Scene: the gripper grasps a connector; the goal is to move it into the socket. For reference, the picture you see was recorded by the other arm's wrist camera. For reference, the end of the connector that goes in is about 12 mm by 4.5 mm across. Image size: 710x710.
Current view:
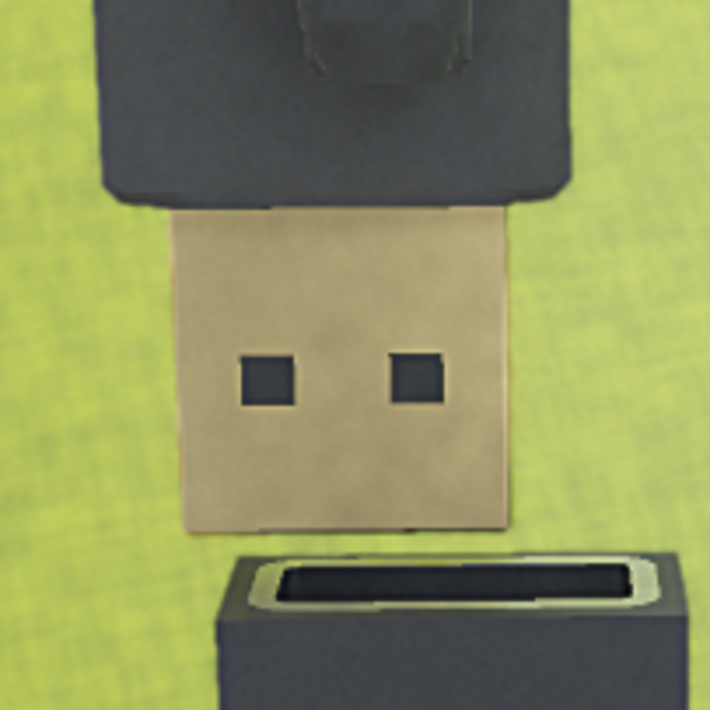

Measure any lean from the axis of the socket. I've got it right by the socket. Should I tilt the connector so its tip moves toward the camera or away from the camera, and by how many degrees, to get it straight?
Tip away from the camera, 3°
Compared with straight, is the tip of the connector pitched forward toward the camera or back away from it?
The tip is pitched forward toward the camera.
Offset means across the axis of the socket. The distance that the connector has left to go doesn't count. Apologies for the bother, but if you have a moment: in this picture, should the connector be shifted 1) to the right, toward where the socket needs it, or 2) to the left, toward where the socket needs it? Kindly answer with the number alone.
1
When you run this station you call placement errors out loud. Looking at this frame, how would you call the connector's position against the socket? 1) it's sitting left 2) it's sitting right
1
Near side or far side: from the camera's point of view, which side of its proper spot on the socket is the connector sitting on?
Far side
